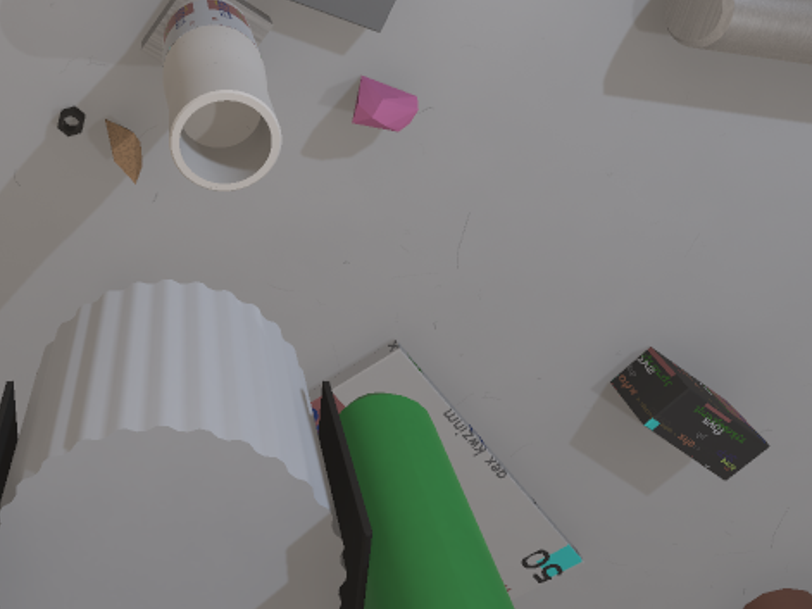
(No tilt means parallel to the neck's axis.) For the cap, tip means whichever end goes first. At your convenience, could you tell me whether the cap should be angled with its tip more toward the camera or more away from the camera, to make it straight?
Toward
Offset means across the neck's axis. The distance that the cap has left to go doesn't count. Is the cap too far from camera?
No
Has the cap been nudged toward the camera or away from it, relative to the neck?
Toward it
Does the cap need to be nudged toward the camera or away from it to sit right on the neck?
Away from it
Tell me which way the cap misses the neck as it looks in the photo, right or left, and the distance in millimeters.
Left, 13.1 millimeters
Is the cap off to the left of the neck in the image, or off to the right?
It's off to the left.
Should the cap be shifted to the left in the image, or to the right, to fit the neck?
It should be shifted to the right.
